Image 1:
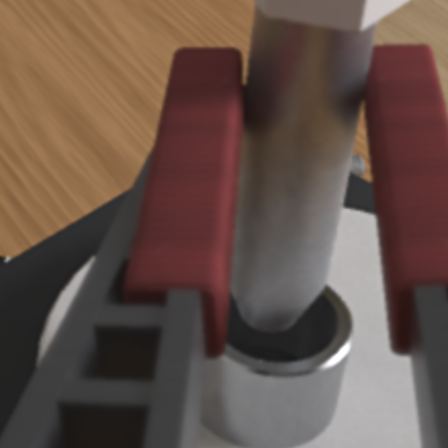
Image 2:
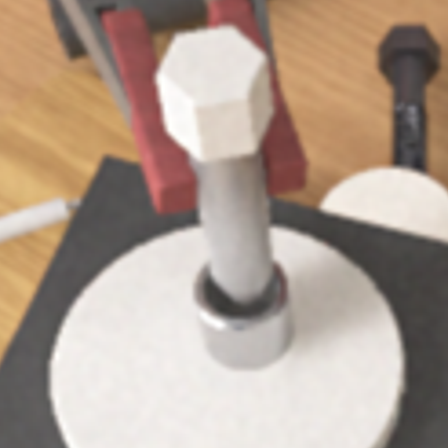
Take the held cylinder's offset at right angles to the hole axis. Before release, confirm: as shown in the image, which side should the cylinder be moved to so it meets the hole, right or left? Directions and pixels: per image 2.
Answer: Left
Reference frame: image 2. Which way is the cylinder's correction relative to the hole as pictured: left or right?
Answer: Left
